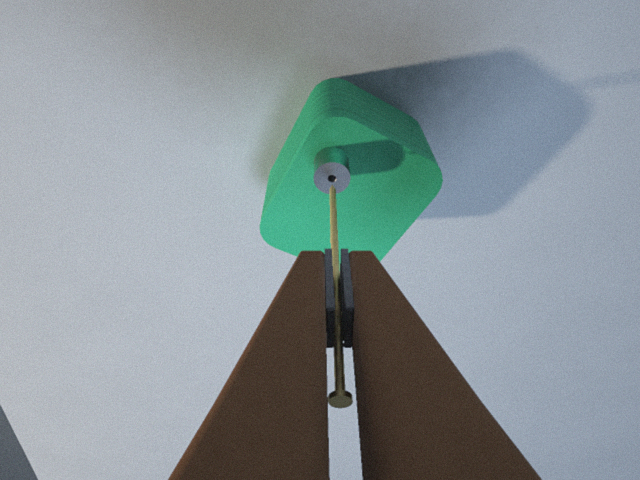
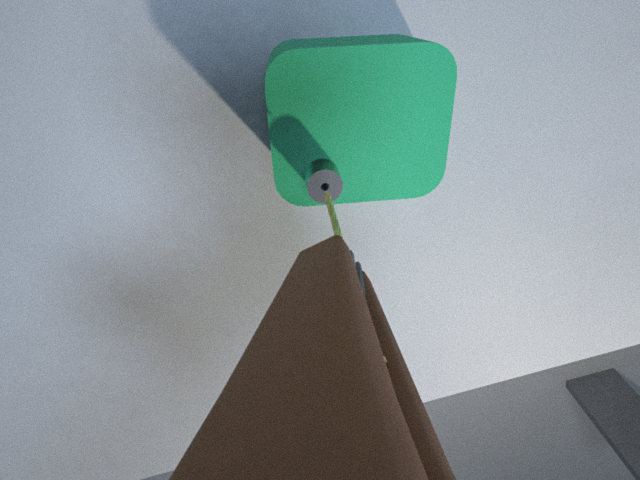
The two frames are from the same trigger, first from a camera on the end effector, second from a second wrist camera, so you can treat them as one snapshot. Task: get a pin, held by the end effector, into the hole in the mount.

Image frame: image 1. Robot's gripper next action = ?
It's lined up and straight, so push it straight in.
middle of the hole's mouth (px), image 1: x=331, y=178
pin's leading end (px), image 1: x=332, y=184
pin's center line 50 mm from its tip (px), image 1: x=337, y=324
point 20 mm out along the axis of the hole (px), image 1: x=333, y=219
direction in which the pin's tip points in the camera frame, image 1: [0.01, -0.64, 0.77]
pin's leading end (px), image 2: x=326, y=191
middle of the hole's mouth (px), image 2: x=325, y=186
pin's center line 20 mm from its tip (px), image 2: x=335, y=224
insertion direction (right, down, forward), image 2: [-0.09, -0.50, 0.86]
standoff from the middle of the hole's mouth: 3.4 mm
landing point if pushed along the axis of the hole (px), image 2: x=324, y=186
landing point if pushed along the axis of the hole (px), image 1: x=332, y=178
